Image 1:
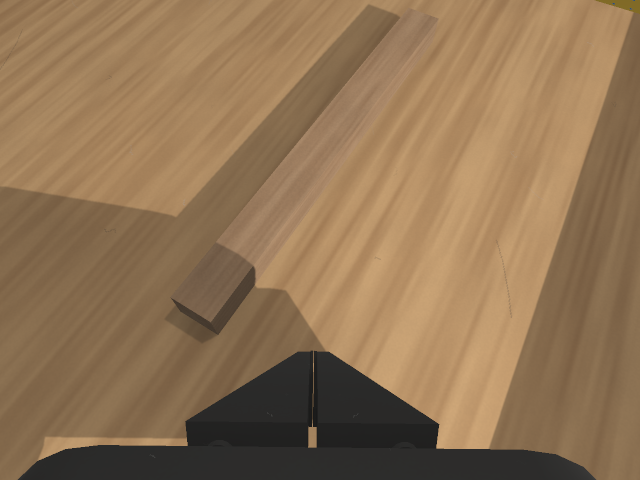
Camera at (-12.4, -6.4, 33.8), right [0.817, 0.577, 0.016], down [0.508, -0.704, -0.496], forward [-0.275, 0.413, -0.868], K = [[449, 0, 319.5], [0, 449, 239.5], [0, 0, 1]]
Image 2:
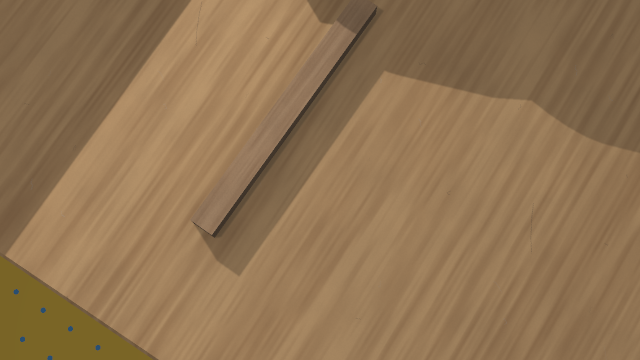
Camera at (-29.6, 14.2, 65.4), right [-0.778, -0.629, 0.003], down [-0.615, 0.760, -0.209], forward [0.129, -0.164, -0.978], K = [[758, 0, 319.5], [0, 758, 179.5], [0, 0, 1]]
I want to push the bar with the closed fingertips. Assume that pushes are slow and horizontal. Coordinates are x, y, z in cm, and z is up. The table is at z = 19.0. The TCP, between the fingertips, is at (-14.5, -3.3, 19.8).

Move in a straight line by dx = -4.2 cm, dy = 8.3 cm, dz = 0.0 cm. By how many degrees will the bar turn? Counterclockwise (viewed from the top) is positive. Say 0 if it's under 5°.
0

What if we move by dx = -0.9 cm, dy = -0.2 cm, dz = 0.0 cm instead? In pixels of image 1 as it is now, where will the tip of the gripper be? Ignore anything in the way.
(285, 348)

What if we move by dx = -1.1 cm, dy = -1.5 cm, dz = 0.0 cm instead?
(254, 377)

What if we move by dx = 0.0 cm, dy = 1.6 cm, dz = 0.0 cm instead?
(342, 320)
